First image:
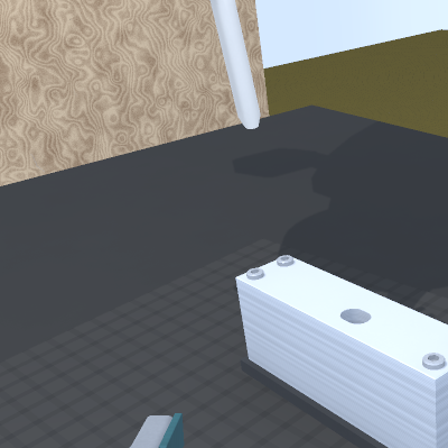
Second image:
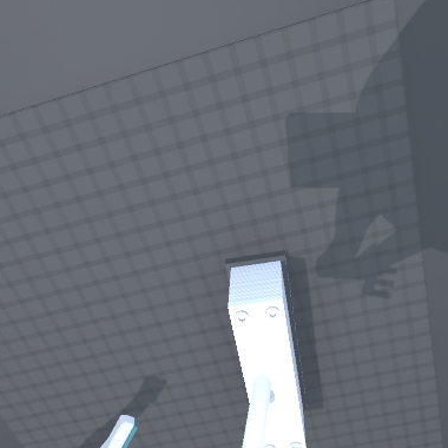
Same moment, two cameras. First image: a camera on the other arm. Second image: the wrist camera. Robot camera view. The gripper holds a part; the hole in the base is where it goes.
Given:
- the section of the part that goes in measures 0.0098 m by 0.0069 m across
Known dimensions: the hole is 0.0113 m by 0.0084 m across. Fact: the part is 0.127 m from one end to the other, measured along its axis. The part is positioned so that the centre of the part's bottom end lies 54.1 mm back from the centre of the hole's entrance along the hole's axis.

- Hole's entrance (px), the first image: [355, 316]
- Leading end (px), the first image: [251, 126]
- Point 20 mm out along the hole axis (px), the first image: [351, 262]
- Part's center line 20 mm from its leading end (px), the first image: [238, 70]
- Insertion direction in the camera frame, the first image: [0.08, 0.87, 0.48]
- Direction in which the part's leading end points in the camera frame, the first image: [0.17, 0.83, 0.52]
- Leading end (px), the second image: [263, 379]
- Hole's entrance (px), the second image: [266, 396]
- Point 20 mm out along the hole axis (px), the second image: [267, 423]
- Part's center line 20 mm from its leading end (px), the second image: [257, 414]
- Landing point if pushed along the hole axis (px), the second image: [262, 304]
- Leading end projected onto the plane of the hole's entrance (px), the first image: [270, 263]
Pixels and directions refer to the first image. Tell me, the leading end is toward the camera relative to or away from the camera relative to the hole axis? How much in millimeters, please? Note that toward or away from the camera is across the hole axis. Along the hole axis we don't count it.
48.9 mm away
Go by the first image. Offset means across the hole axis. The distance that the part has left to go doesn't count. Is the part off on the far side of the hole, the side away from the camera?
Yes
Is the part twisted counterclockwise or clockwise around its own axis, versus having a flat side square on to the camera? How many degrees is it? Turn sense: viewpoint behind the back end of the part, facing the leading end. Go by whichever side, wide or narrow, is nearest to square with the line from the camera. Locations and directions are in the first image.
19 deg counterclockwise
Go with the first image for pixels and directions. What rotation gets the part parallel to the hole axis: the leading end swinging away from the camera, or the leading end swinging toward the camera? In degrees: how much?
3 deg toward
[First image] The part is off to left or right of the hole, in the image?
Left
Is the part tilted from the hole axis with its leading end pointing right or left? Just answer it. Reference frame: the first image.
Right
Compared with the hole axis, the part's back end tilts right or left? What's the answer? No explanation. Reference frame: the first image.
Left
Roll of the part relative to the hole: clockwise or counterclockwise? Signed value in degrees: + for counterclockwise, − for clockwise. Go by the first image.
-13
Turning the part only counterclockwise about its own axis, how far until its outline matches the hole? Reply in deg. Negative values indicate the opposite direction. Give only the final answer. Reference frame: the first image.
13
